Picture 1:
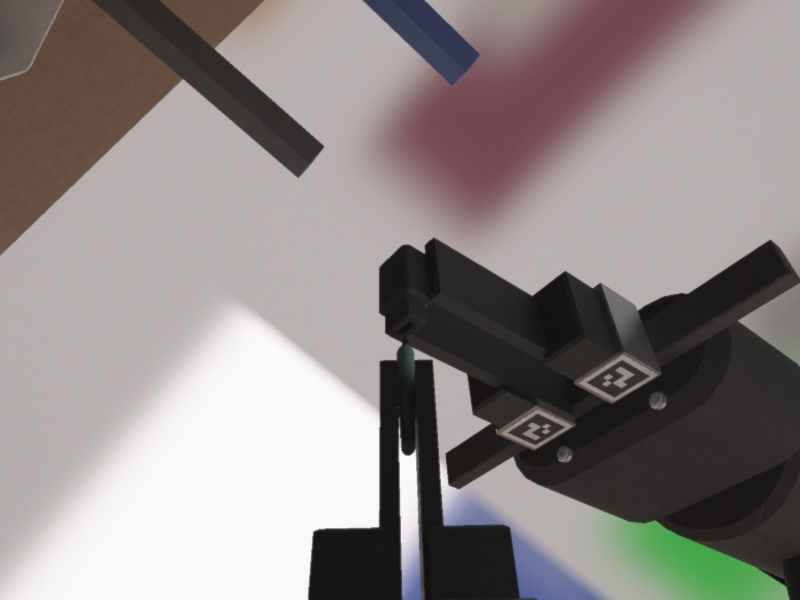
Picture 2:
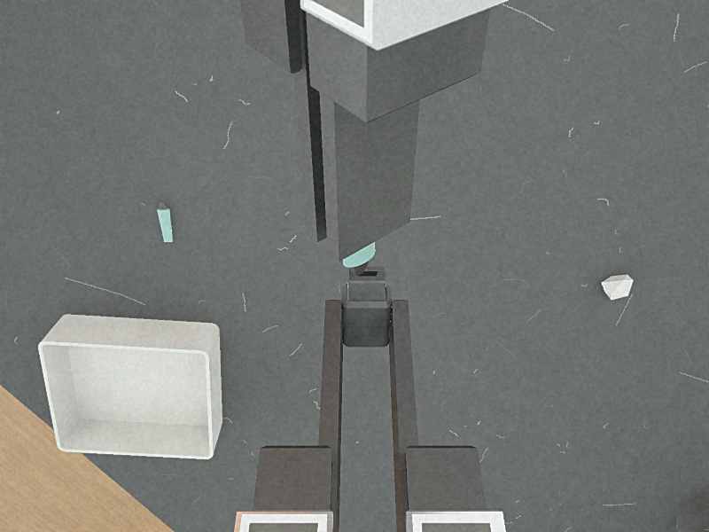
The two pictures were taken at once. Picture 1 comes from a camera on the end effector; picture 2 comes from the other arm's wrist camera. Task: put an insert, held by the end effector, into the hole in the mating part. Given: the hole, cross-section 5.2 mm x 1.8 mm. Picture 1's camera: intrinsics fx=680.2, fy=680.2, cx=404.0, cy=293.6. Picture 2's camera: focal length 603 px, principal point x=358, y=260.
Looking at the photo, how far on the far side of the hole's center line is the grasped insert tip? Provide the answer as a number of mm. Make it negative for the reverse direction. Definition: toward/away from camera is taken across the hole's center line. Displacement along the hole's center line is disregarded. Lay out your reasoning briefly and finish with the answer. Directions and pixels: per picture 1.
Picture 1: tip at x=404, y=338, hole at x=405, y=329
Picture 2: tip at x=359, y=274, hole at x=366, y=273
Let g be the gap along the axis, d the offset away from picture 1's camera, and s the offset to the right in picture 1
s ≈ -0.2 mm
In picture 1 it looks 2.3 mm out along the axis: 0.74 g + 0.67 d = 2.3
In picture 2 it looks -0.2 mm out along the axis: 0.69 g - 0.47 d - 0.54 s = -0.2
Solving: g = 1.1 mm, d = 2.2 mm
Answer: 2.2
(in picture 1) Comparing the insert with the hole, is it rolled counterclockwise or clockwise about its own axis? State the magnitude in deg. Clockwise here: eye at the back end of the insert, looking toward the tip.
Counterclockwise, 39°
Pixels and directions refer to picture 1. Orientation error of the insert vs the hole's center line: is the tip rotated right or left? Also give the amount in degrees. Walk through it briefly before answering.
Tip at x=404, y=338
20 mm back along its center line: x=406, y=408
If it were straight, that would be at x=406, y=408
The difference has a component of 0.0 px left
At about 4.65 px/mm, that's 0.0 / 4.65 = 0.0 mm
Its back end leans asin(0.0 / 20) = 0° that way
Answer: 0°
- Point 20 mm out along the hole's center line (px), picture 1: x=407, y=398
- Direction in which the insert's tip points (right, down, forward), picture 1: [-0.02, -0.70, 0.71]
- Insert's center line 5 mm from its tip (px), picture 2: x=359, y=258
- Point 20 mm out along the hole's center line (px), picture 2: x=367, y=207
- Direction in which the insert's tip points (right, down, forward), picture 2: [0.00, 0.71, 0.70]
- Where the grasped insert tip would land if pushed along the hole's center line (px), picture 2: x=359, y=277
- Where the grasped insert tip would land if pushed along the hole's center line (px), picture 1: x=404, y=335
